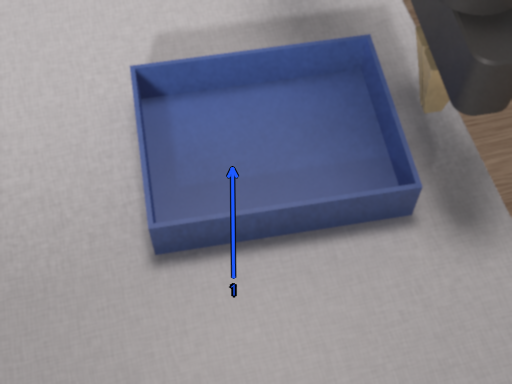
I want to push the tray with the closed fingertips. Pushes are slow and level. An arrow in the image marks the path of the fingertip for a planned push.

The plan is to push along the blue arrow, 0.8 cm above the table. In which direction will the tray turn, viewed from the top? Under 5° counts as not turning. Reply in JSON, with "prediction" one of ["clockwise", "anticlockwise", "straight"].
{"prediction": "clockwise"}
